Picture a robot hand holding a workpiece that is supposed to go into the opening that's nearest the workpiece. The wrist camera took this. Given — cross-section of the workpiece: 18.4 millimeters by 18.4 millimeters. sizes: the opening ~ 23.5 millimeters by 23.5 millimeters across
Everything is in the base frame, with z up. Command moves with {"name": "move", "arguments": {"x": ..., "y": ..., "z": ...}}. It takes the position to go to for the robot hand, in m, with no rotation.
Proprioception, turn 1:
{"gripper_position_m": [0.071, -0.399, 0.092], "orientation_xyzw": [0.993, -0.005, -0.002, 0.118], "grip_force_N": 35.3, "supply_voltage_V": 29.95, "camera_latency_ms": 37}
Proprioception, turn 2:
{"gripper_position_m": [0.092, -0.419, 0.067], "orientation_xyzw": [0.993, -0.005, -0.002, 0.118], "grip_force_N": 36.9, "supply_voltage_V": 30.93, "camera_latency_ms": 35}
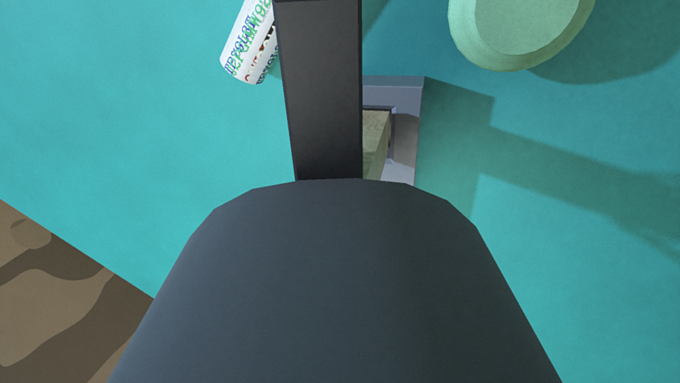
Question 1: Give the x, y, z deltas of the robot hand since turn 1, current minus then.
[0.021, -0.020, -0.025]
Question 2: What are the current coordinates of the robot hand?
[0.092, -0.419, 0.067]
